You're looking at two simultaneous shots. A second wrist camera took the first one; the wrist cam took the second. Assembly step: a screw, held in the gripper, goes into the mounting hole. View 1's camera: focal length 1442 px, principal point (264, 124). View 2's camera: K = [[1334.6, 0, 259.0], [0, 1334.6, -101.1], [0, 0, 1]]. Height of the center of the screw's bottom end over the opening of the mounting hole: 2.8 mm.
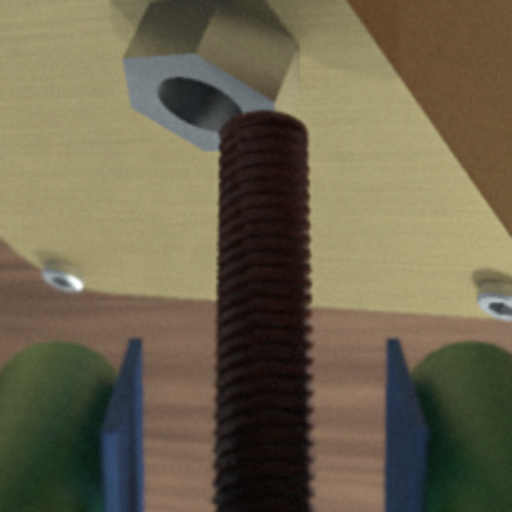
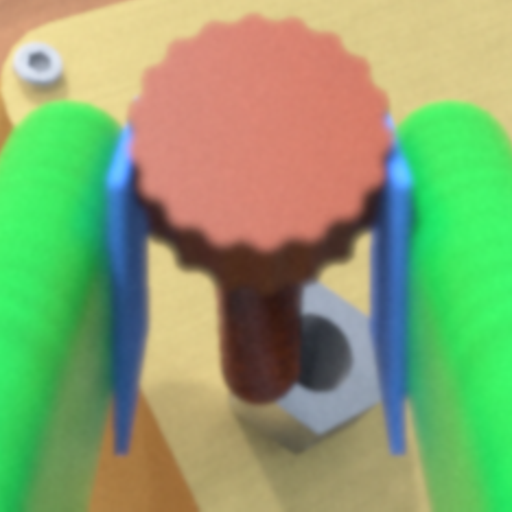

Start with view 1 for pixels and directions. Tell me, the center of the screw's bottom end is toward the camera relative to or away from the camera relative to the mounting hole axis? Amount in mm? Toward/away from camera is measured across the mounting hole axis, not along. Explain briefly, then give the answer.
View 1: tip at (264, 132), mounting hole at (200, 105)
View 2: tip at (259, 367), mounting hole at (315, 352)
Let g be the gap along the axis, d the offset away from view 1's camera, and s the offset to the right in view 1
s ≈ 6.1 mm
In view 1 it looks -0.1 mm out along the axis: 0.88 g + 0.48 d - 0.01 s = -0.1
In view 2 it looks -2.8 mm across the axis (right is positive): -0.5 d - 0.87 s = -2.8
Solving: g = 2.7 mm, d = -5.0 mm
So: toward, 5.0 mm
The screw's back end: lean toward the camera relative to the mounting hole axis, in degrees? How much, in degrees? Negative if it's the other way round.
+6
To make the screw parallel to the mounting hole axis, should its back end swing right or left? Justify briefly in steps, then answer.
Tip at (264, 132)
30 mm back along its center line: (264, 468)
If it were straight, that would be at (132, 449)
The difference has a component of 126.8 px right
At about 13.14 px/mm, that's 126.8 / 13.14 = 9.6 mm
Its back end leans asin(9.6 / 30) = 19° that way, so its tip points left
So: left
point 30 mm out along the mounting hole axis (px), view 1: (67, 403)
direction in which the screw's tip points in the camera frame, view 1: [0.00, -0.85, 0.53]
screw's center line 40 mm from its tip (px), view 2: (259, 173)
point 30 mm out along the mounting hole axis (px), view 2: (440, 224)
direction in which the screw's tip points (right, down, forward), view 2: [0.00, 0.64, 0.77]
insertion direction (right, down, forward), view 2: [-0.33, 0.62, 0.71]
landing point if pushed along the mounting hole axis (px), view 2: (250, 377)
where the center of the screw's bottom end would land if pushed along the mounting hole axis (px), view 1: (274, 107)
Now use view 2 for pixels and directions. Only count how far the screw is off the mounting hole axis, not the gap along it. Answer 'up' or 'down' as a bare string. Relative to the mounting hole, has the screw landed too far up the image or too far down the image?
down
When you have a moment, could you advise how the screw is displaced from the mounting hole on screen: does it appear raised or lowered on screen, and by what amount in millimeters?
Lowered, 3.5 mm
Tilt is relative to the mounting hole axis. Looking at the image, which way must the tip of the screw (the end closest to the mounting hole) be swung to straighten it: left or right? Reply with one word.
left
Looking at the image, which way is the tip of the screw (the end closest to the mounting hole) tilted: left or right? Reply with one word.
right
